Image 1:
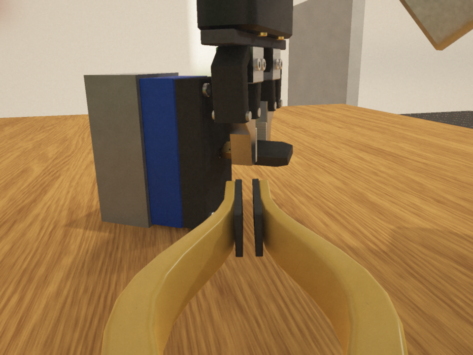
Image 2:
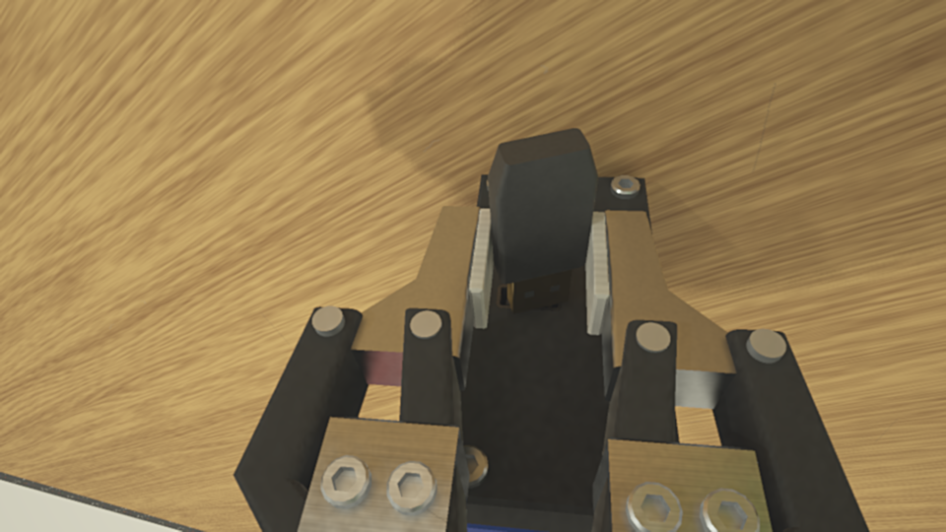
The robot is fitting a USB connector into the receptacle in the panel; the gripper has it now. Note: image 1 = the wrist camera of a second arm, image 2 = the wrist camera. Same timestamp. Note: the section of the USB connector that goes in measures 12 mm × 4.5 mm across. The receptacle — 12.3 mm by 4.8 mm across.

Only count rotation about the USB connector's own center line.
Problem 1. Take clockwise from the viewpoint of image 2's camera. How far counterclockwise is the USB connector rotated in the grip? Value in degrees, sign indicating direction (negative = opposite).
20
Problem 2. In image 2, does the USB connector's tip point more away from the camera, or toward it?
Away
